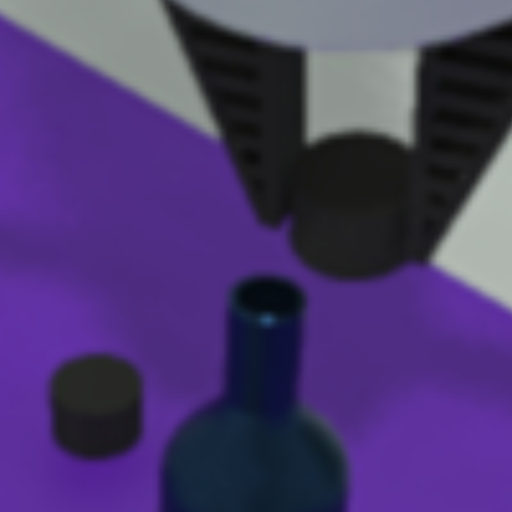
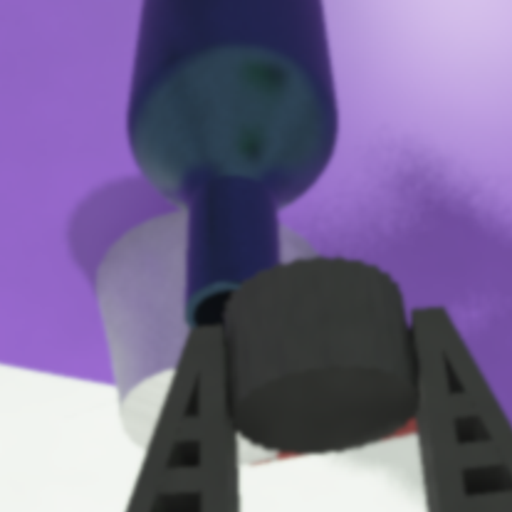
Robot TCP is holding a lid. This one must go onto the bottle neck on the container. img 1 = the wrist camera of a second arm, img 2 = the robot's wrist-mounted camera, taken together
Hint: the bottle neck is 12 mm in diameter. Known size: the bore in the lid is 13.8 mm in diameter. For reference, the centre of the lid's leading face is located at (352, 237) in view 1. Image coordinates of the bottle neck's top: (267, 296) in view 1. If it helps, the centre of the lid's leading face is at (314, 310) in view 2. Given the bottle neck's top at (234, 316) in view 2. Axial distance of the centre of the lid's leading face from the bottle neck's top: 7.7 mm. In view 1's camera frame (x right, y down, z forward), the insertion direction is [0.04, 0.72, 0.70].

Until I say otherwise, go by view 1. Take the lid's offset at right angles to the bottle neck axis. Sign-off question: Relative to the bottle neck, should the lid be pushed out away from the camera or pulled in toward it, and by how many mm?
In toward the camera, 5.7 mm
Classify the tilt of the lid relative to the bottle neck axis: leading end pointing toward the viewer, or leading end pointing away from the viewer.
Away
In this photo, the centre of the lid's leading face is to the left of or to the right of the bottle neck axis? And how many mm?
Right, 11.8 mm
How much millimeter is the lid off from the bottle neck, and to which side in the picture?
11.8 mm to the right
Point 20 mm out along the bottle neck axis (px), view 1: (275, 185)
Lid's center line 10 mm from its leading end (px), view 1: (357, 186)
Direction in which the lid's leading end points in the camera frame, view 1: [0.07, 0.62, 0.78]
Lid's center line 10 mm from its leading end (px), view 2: (324, 392)
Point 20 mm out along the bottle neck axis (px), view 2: (236, 459)
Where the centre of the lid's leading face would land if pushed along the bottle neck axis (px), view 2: (309, 258)
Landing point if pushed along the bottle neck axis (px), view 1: (348, 279)
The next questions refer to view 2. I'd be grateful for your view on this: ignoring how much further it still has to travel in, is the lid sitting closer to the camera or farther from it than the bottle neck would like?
closer
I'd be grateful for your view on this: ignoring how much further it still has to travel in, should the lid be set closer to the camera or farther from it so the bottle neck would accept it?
farther
